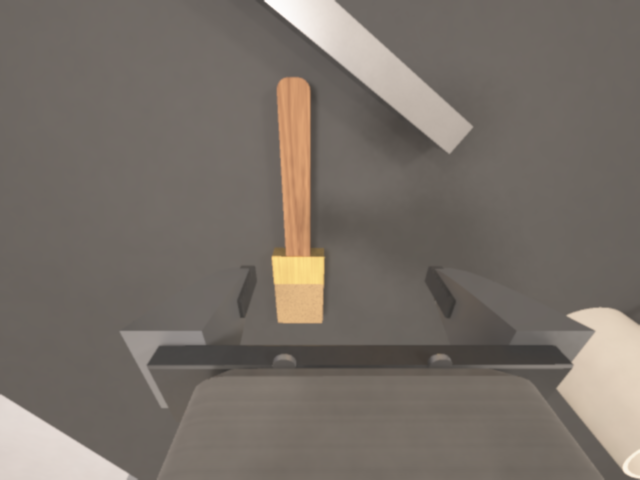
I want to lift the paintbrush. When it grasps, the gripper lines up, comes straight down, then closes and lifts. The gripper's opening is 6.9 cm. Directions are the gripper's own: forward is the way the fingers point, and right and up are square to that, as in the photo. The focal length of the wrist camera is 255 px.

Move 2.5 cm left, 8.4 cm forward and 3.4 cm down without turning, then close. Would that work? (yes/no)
yes

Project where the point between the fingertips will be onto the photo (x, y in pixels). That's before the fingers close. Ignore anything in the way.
(297, 241)

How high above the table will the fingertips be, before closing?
0.6 cm
